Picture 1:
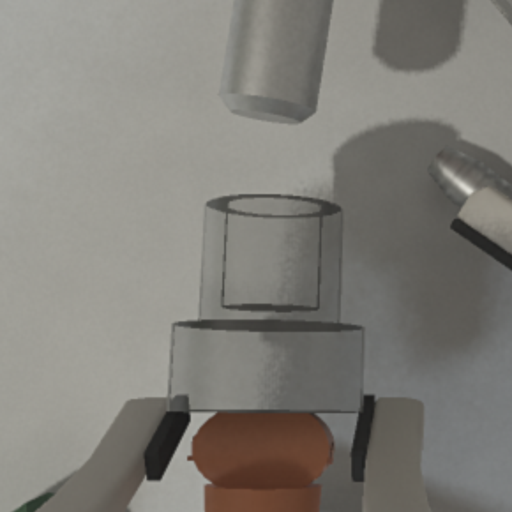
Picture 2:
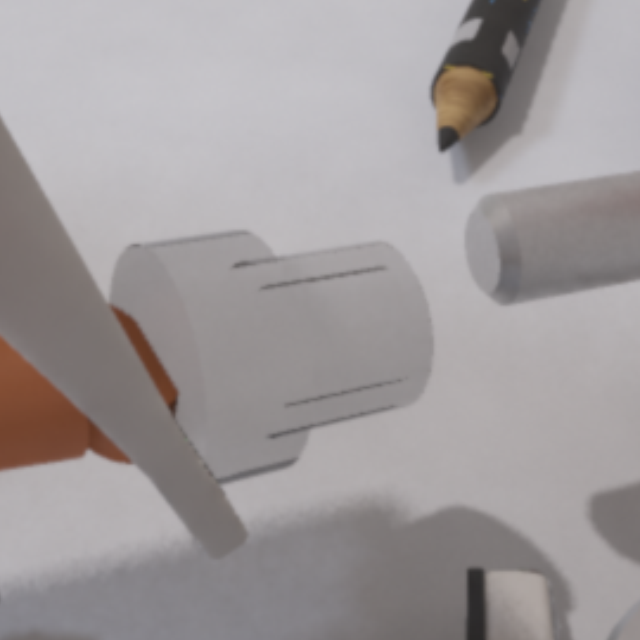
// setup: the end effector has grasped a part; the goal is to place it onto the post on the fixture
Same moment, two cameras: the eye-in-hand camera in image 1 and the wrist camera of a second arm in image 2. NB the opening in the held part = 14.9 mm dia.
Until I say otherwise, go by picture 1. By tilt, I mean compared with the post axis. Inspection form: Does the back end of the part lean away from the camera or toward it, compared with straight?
The back end leans 9° toward the camera.

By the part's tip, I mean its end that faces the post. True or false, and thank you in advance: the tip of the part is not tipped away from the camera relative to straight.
False
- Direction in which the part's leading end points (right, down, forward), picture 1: [0.01, -0.98, 0.18]
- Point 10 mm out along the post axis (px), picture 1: x=255, y=182
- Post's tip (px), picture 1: x=265, y=117
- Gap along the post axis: 12.9 mm
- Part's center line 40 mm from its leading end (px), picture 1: x=263, y=469

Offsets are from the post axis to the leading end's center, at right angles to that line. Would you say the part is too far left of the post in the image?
No

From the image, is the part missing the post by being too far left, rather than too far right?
No
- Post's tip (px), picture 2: x=481, y=252

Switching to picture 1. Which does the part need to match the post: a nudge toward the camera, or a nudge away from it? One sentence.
It needs a nudge toward the camera.
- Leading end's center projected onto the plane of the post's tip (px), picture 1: x=287, y=126
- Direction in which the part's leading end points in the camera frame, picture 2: [0.83, -0.17, 0.53]

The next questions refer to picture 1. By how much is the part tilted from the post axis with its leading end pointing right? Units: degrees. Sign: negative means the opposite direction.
-6

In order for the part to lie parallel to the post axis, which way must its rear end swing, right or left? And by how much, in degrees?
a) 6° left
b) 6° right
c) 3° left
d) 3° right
a
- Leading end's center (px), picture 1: x=274, y=207
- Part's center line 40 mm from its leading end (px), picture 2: x=81, y=384
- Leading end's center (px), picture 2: x=388, y=324
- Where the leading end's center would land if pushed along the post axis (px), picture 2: x=480, y=306
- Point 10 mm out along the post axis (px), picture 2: x=409, y=265

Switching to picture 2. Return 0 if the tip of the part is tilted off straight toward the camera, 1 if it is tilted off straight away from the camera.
1

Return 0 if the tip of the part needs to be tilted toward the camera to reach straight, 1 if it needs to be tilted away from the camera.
0
